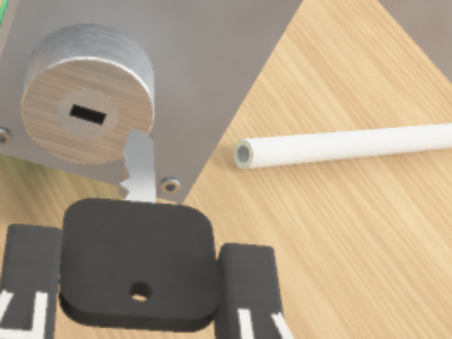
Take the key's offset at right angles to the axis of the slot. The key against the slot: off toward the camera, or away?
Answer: toward the camera
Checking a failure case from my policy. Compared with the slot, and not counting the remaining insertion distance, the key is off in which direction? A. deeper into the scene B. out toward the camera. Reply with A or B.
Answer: B
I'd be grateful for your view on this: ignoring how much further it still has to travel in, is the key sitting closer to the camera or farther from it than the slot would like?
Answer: closer
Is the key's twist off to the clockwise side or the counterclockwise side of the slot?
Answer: counterclockwise
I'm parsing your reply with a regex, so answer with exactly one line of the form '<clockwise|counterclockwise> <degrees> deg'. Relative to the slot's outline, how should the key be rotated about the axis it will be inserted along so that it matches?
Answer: clockwise 14 deg
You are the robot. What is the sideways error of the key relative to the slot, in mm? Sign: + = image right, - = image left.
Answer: +9.7 mm
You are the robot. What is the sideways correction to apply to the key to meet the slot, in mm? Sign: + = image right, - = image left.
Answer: -9.7 mm
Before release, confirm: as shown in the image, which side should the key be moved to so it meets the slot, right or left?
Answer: Left
